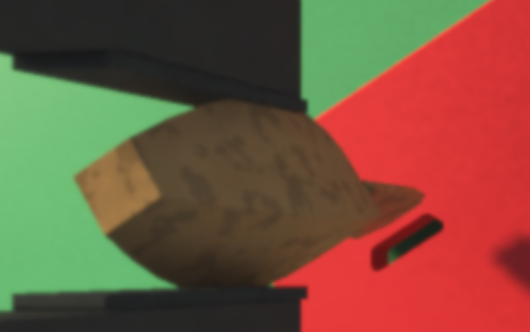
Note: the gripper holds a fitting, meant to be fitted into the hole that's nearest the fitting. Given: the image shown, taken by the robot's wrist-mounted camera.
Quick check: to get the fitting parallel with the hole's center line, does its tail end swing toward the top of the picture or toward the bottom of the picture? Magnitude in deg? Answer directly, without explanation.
1° up

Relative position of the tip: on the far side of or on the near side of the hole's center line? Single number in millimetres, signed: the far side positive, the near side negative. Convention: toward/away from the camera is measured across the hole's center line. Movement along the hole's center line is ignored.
-2

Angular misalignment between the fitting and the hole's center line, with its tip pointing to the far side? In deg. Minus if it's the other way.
1
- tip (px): [401, 212]
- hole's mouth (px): [404, 240]
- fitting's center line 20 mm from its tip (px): [312, 204]
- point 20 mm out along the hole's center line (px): [318, 234]
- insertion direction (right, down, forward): [0.23, 0.01, 0.97]
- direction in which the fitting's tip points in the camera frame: [0.23, 0.00, 0.97]
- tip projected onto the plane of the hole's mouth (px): [423, 214]
